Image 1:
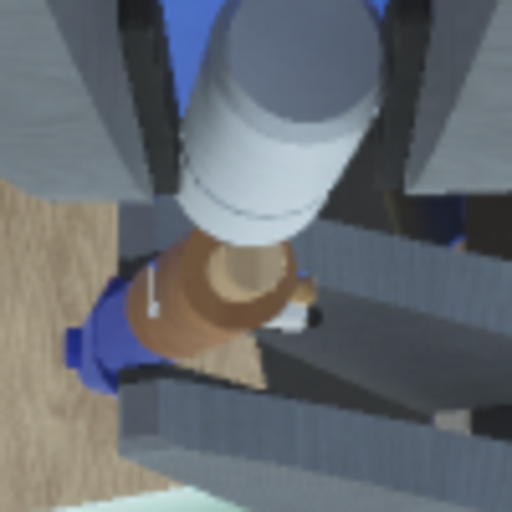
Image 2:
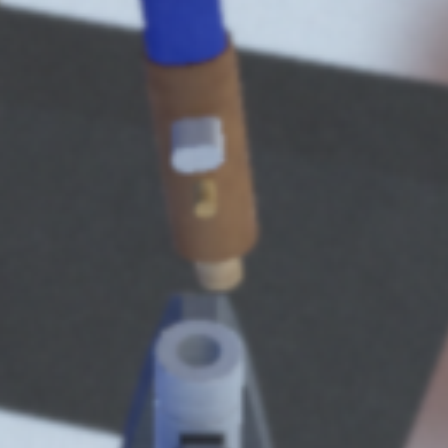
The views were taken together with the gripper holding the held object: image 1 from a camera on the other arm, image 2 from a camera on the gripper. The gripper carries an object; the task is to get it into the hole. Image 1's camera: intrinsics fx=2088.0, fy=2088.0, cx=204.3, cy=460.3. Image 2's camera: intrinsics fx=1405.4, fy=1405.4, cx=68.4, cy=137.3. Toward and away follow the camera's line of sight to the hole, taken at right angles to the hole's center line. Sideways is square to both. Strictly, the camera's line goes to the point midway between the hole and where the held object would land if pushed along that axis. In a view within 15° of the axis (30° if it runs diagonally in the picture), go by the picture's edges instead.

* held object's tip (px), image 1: (255, 261)
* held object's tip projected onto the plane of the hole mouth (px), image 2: (217, 366)

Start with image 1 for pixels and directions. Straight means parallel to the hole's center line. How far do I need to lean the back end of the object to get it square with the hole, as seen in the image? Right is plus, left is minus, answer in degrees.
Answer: 8°

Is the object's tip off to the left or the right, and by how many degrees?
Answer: The right, 8°
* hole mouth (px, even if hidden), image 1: (249, 170)
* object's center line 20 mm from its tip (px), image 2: (200, 139)
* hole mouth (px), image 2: (198, 350)
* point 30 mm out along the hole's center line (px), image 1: (200, 277)

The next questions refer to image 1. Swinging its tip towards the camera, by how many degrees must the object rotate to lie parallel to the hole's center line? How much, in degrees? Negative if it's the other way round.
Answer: -4

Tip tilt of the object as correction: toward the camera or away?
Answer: As correction, the tip should be tilted 4° away from the camera.

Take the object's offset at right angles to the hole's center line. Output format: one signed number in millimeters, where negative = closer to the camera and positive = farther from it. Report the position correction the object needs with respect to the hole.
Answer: 1

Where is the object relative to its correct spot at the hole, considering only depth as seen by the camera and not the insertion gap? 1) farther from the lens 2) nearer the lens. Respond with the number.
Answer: 2
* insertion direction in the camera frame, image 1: [0.12, -0.17, -0.98]
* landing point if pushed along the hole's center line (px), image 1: (286, 202)
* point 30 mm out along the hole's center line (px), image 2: (201, 172)
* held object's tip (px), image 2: (220, 276)
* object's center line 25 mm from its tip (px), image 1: (192, 298)
